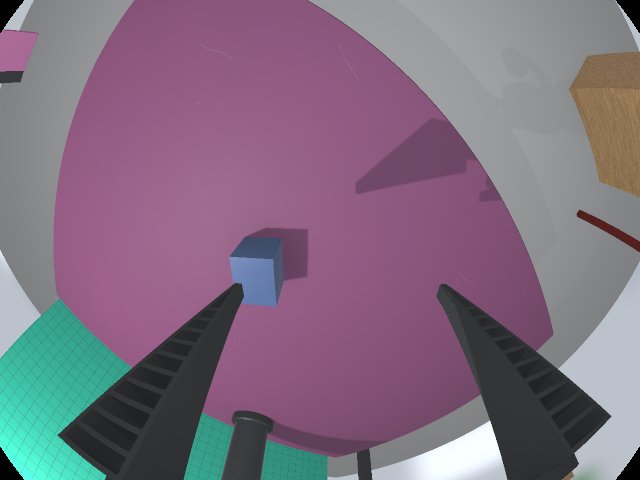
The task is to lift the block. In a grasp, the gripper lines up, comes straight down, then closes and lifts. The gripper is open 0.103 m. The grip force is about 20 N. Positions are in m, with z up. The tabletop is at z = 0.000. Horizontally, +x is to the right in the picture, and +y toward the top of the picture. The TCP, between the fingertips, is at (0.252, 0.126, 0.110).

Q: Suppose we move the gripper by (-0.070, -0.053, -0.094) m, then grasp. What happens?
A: It's held firmly, and lifts cleanly.

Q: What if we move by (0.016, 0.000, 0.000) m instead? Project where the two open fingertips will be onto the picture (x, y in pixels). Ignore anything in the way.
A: (272, 291) and (461, 288)

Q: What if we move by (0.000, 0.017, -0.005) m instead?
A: (240, 255) and (441, 257)

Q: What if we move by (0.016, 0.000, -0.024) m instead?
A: (279, 267) and (444, 267)

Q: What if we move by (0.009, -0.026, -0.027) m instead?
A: (274, 300) and (425, 299)

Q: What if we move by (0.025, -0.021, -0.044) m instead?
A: (300, 280) and (437, 279)

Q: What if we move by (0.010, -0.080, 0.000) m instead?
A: (278, 379) and (418, 375)

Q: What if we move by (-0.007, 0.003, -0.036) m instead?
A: (248, 254) and (408, 255)

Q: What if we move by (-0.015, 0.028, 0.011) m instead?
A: (195, 248) and (432, 252)
